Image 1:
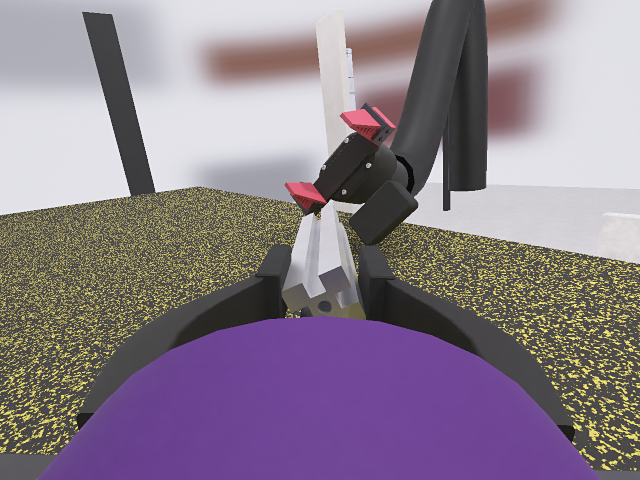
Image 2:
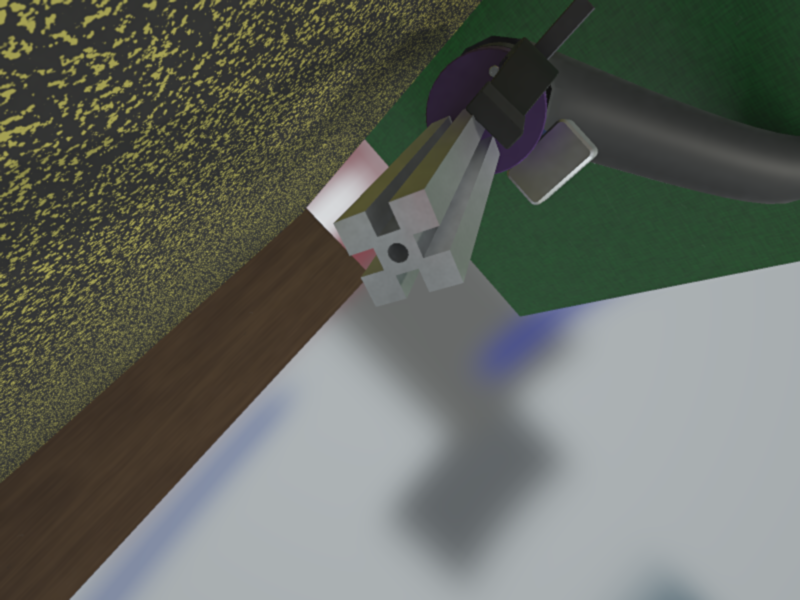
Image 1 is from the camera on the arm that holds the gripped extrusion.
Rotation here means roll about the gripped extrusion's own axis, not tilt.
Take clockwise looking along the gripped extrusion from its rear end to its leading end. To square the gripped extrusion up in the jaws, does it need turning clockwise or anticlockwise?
Clockwise
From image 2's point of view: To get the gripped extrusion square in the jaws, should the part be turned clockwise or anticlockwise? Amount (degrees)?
Anticlockwise, 26.2°
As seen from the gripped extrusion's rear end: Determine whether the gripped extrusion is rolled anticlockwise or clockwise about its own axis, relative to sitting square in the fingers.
Anticlockwise
